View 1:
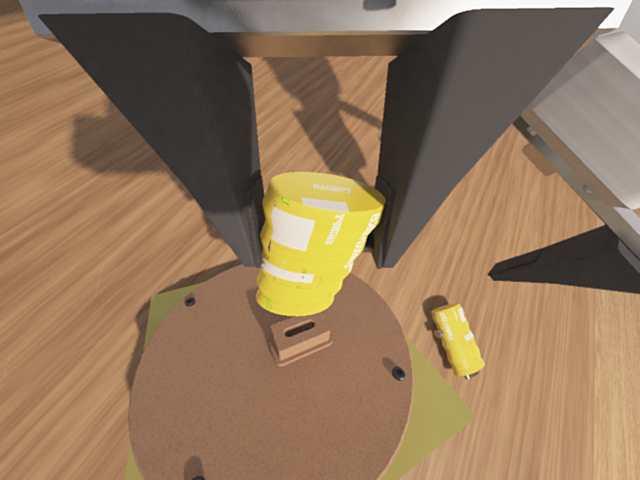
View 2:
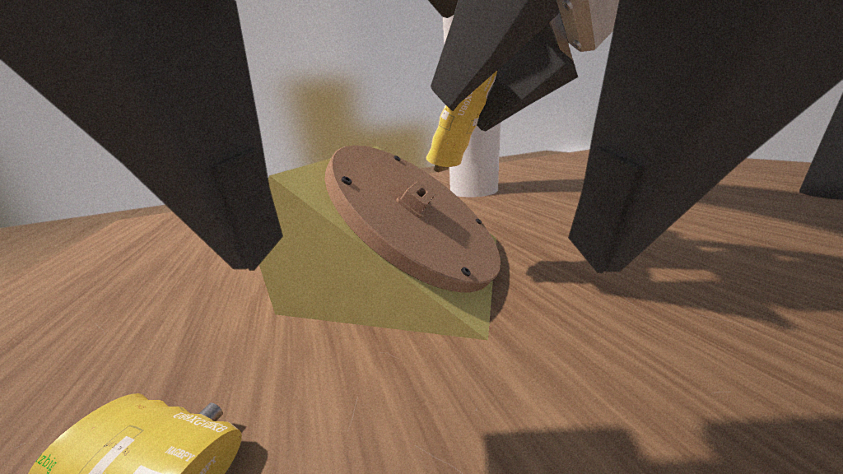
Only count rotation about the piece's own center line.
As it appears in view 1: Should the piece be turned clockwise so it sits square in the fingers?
Yes
